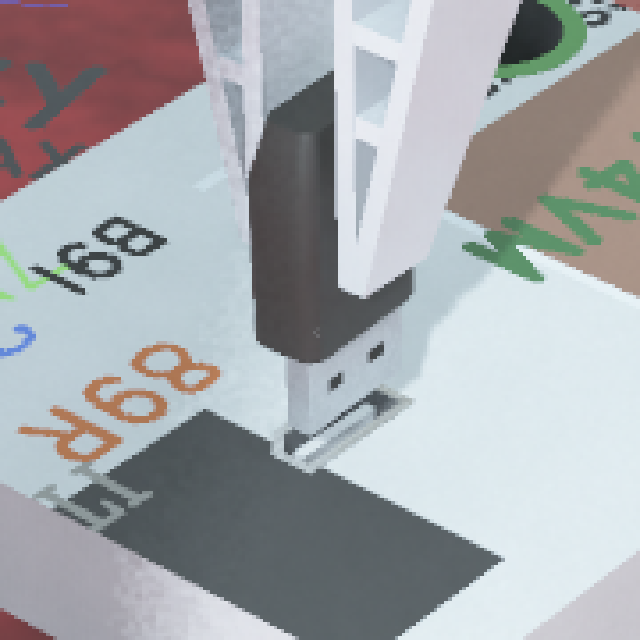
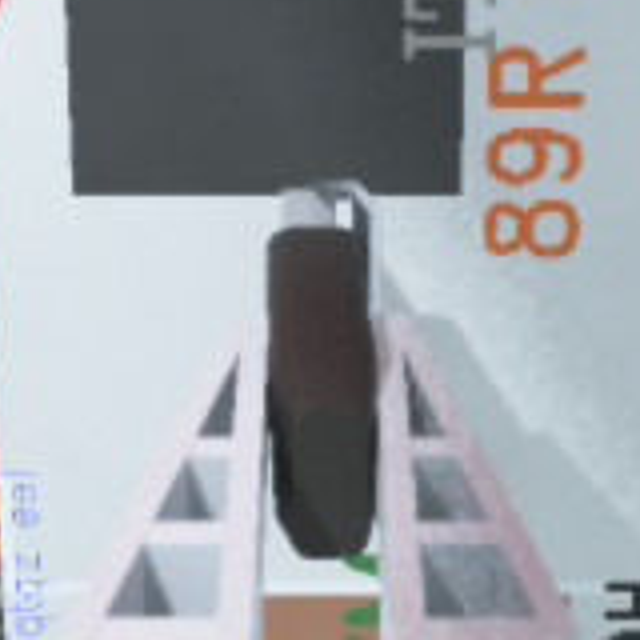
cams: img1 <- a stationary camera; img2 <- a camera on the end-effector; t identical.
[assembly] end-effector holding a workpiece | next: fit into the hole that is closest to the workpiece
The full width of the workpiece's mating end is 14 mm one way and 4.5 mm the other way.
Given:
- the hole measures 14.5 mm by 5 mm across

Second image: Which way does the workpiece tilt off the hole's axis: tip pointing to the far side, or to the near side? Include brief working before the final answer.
If it were straight, the workpiece would be seen about 32° from end-on
It's seen about 30° from end-on
Its rear end leans 32 - 30 = 2° to the near side, so its tip points to the far side
Answer: Far side

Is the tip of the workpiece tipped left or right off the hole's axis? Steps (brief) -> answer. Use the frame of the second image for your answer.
Tip at (306, 258)
30 mm back along its center line: (328, 463)
If it were straight, that would be at (303, 480)
The difference has a component of 25.2 px right
At about 13.27 px/mm, that's 25.2 / 13.27 = 1.9 mm
Its rear end leans asin(1.9 / 30) = 4° that way, so its tip points left
Answer: Left

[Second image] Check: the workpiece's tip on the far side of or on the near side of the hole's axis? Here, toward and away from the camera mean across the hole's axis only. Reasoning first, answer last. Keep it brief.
The second image: tip at (306, 258), hole at (343, 258)
The first image: tip at (338, 396), hole at (335, 423)
Let g be the gap along the axis, d the offset away from the second image's camera, and s the offset to the right in the second image
s ≈ -3.5 mm
In the second image it looks -0.1 mm out along the axis: 0.53 g + 0.85 d + 0.02 s = -0.1
In the first image it looks 2.6 mm out along the axis: 0.82 g + 0.46 d + 0.34 s = 2.6
Solving: g = 7.1 mm, d = -4.5 mm
Answer: Near side

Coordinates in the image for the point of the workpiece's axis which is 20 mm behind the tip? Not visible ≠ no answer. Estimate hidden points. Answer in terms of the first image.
(331, 218)

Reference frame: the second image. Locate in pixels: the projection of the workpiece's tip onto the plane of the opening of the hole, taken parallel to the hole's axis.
(306, 217)

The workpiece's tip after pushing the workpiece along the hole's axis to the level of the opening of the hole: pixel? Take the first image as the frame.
(335, 456)
